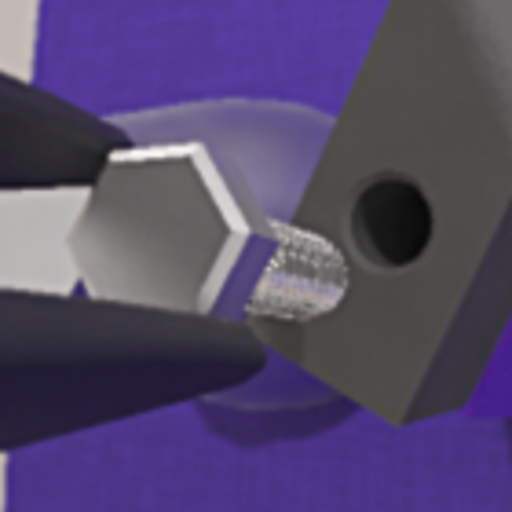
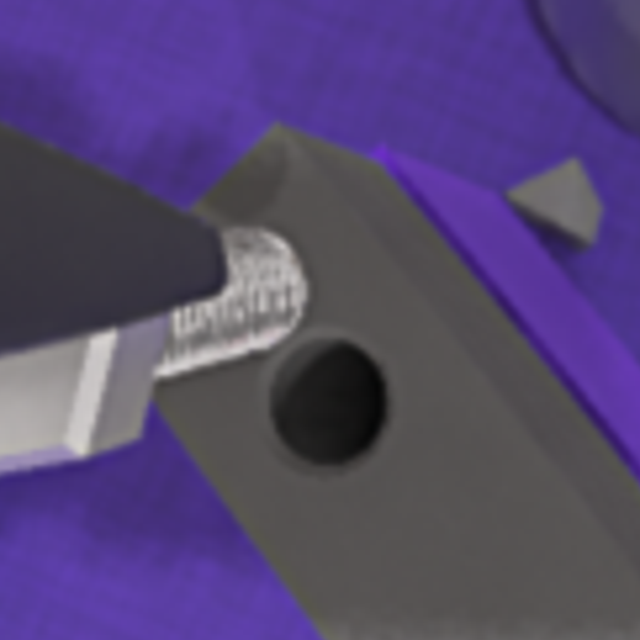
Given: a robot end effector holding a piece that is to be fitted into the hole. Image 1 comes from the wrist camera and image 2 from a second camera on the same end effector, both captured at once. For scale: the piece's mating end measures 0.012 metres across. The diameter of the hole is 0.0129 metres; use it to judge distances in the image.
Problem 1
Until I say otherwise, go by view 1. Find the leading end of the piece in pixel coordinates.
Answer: (308, 277)
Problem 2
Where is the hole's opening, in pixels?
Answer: (387, 223)
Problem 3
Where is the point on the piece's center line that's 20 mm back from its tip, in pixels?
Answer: (252, 263)
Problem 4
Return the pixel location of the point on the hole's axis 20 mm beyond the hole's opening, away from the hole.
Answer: (325, 217)
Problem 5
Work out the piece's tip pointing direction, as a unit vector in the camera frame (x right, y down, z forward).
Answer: [0.38, 0.08, 0.92]
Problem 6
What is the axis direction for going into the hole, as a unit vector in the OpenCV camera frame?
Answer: [0.50, -0.02, 0.87]
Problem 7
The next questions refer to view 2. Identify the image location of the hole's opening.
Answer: (323, 401)
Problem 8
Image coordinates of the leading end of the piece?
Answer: (250, 288)
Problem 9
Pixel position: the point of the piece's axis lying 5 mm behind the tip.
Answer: (229, 292)
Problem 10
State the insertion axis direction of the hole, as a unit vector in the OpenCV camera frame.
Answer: [0.49, 0.03, 0.87]
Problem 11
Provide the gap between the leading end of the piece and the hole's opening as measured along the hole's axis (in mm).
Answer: 9
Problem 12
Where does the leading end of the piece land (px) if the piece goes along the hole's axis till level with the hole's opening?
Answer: (287, 294)
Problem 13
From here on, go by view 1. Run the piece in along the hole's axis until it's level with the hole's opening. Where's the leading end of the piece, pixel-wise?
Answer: (335, 277)
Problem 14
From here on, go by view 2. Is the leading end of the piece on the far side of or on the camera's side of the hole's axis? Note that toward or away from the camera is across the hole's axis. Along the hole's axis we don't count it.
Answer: far side
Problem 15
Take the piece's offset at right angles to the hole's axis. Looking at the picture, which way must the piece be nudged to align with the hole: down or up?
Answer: Down
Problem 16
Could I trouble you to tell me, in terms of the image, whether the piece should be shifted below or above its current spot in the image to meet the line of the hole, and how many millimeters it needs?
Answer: Below, 10 mm
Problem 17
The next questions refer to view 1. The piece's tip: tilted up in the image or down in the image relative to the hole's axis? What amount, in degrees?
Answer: 6° down
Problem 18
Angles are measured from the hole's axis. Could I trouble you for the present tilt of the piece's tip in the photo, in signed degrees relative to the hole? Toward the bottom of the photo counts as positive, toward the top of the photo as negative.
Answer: +6°
